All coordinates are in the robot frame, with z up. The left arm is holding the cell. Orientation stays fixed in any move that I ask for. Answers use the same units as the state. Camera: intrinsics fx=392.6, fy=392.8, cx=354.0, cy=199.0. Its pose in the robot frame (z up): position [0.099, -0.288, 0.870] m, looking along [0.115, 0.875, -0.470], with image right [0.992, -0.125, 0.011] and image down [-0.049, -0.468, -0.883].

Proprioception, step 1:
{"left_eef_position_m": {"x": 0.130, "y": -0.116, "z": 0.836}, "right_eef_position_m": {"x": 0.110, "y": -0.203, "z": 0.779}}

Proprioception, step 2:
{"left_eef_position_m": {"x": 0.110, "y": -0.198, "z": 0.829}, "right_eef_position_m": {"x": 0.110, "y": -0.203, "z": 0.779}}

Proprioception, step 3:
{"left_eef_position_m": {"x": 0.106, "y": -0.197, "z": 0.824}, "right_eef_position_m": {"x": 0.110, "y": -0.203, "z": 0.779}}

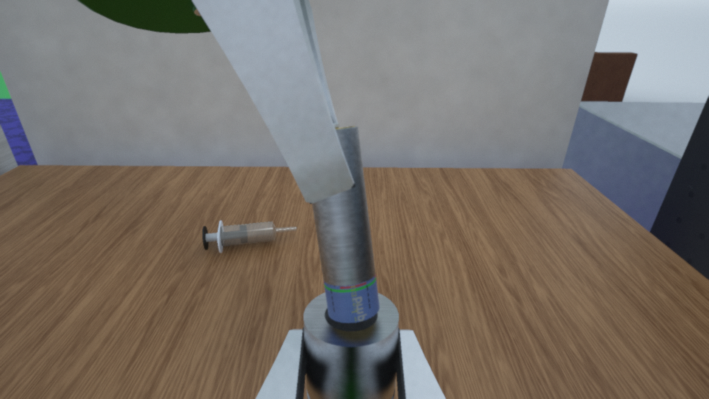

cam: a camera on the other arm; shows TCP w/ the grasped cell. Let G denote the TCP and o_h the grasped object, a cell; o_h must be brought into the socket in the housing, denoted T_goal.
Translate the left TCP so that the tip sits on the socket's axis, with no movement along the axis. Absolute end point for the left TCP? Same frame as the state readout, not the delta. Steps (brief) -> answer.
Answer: Now at {"x": 0.106, "y": -0.197, "z": 0.824}
Move by {"x": -0.001, "y": 0.002, "z": 0.000}
x: 0.106 - 0.001 = 0.105
y: -0.197 + 0.002 = -0.195
z: 0.824 + 0.000 = 0.824
Final answer: {"x": 0.105, "y": -0.195, "z": 0.824}
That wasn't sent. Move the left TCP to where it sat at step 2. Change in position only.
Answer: {"x": 0.004, "y": -0.001, "z": 0.005}
